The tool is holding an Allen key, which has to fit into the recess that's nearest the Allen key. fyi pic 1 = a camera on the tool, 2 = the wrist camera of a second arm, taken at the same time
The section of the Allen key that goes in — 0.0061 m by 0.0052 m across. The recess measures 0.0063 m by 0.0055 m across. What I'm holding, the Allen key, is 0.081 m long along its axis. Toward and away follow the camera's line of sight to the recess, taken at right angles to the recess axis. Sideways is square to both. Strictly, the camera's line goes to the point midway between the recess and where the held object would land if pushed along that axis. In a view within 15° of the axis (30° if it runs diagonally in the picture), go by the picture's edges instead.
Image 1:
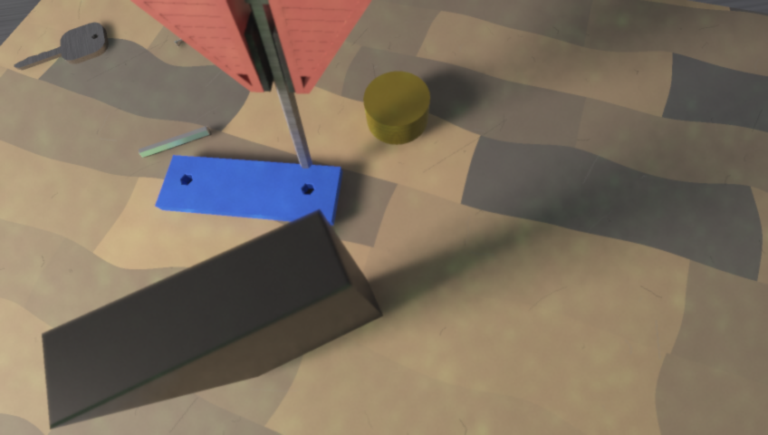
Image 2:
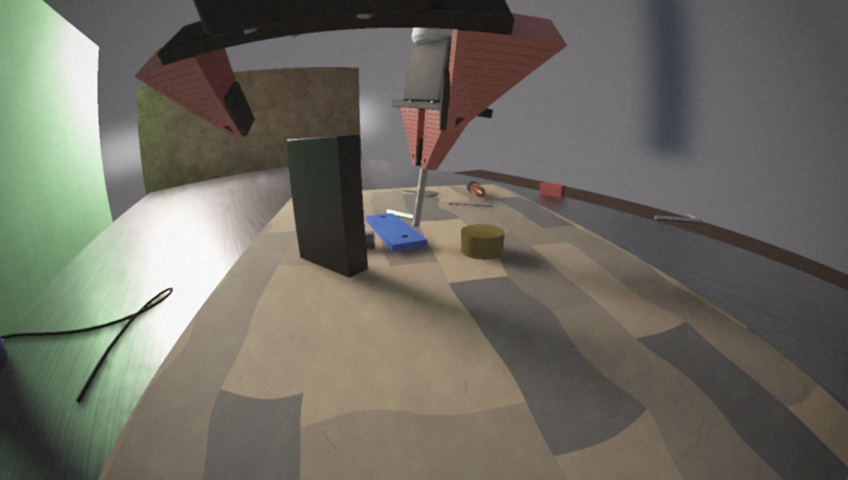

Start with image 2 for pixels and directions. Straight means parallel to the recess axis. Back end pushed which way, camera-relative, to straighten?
Away from the camera.
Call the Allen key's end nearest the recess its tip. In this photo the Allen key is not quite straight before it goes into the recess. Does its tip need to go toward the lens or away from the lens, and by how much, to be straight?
Toward the lens, 1.7°
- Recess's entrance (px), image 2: [405, 236]
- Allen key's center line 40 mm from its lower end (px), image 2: [422, 177]
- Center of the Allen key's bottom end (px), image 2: [415, 226]
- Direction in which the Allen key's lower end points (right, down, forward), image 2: [-0.15, 0.92, 0.36]
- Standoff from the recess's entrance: 7 mm
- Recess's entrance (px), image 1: [308, 188]
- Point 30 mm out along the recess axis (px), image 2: [404, 199]
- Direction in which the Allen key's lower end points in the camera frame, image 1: [-0.03, 0.45, 0.89]
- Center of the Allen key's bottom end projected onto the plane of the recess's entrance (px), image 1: [310, 171]
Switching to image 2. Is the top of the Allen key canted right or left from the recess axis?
Right
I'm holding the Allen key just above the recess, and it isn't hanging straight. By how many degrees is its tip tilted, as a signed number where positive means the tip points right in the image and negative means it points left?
-9.0°
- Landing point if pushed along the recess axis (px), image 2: [416, 234]
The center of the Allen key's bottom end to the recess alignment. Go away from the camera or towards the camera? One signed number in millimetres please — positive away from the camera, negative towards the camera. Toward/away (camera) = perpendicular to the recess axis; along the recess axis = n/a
-4
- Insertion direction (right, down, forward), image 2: [0.01, 0.94, 0.35]
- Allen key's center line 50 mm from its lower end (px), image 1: [281, 77]
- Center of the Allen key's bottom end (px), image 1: [306, 164]
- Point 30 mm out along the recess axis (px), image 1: [287, 157]
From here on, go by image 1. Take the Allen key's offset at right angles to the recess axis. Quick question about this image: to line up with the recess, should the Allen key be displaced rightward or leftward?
It should be displaced leftward.
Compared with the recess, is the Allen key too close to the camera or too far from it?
Too far
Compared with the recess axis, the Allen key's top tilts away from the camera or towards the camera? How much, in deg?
Away, 3.2°
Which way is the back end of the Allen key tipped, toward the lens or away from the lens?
Away from the lens
